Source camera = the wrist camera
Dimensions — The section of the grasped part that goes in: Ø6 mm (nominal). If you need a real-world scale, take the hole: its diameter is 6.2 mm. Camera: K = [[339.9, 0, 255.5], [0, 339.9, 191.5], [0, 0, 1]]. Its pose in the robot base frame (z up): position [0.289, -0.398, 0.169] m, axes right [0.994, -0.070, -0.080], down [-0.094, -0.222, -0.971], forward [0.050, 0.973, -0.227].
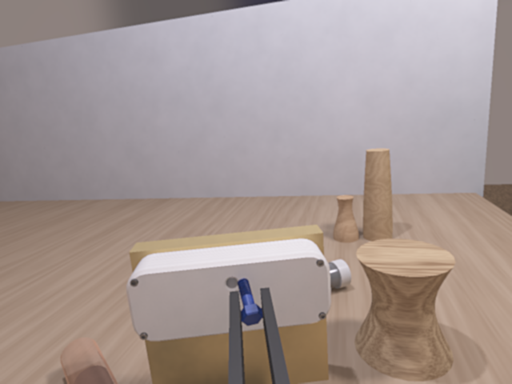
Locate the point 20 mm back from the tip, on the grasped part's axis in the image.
[251, 315]

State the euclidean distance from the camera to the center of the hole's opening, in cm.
18.0 cm

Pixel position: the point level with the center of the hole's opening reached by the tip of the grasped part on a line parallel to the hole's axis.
[242, 280]

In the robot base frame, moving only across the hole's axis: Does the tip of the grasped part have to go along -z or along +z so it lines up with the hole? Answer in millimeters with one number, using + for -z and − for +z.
1.0

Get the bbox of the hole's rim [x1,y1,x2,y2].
[225, 278, 238, 289]

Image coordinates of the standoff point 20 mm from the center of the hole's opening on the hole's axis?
[232, 305]

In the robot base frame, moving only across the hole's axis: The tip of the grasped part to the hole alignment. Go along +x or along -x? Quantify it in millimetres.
-x, 5.6 mm

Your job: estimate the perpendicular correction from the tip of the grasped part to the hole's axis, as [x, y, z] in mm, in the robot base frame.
[-5.6, 0.0, -1.0]

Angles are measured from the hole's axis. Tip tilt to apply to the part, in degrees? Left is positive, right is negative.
-9°

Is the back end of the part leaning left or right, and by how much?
Right, 9°

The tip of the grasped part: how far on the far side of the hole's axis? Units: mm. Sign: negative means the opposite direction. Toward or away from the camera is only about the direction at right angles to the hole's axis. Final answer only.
-1.4

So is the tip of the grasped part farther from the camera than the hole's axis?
no

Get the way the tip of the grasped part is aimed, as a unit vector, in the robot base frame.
[-0.14, 0.92, 0.38]

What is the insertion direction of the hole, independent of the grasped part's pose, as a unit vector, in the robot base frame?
[0.00, 1.00, 0.00]

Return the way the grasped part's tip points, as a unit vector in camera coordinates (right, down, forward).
[-0.23, -0.56, 0.80]

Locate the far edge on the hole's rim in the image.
[232, 289]

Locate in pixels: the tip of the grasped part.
[242, 281]

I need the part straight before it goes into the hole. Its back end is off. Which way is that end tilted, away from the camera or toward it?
Away from the camera.

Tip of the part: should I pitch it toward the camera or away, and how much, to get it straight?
Away, 22°

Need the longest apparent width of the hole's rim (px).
12 px

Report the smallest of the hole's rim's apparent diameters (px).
11 px

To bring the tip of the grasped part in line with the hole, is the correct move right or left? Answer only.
left

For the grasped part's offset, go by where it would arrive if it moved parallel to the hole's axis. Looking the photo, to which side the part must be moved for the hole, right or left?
Left
